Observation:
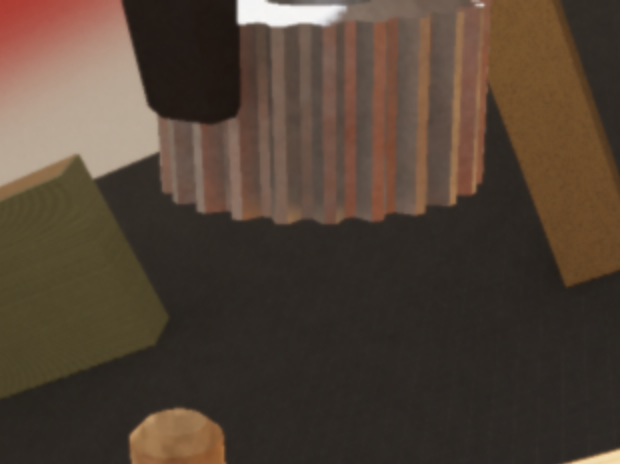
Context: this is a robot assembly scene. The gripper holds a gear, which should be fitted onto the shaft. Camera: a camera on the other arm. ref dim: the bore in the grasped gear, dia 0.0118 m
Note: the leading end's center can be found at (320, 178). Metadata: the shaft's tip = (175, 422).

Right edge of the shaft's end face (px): (206, 421)
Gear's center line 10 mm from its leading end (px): (320, 87)
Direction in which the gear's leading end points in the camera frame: [0.03, 0.89, 0.46]

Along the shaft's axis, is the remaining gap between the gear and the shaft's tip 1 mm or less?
No
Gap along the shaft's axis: 21 mm
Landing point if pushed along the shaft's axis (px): (324, 347)
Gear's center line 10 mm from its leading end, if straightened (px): (319, 87)

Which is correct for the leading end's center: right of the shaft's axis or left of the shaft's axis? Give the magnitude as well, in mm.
17 mm right

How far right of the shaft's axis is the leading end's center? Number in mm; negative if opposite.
17

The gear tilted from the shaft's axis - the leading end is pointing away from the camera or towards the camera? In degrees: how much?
0 degrees

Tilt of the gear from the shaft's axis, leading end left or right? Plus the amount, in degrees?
1 degree left

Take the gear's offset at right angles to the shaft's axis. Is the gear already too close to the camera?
No

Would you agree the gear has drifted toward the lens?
No
